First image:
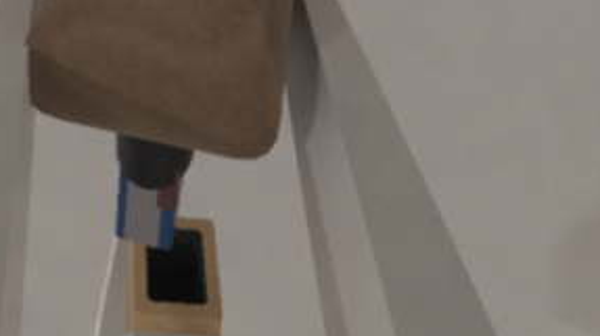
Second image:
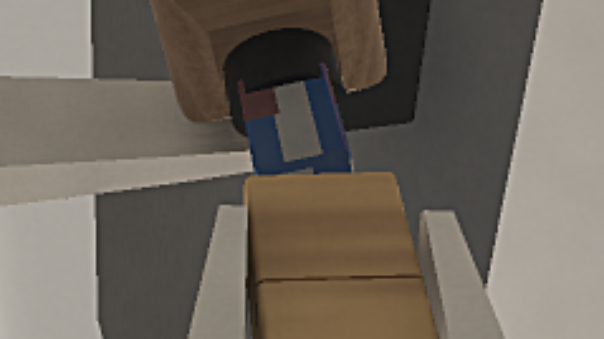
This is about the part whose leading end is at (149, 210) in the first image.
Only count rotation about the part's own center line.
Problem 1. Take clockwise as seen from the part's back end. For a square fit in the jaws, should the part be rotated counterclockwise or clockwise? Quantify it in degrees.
Counterclockwise, 11°
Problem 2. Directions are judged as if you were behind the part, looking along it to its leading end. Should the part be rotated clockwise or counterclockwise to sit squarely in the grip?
Counterclockwise
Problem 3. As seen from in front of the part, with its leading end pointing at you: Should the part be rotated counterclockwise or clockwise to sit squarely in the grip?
Clockwise
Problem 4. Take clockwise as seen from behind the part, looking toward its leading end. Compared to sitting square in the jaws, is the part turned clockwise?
Yes
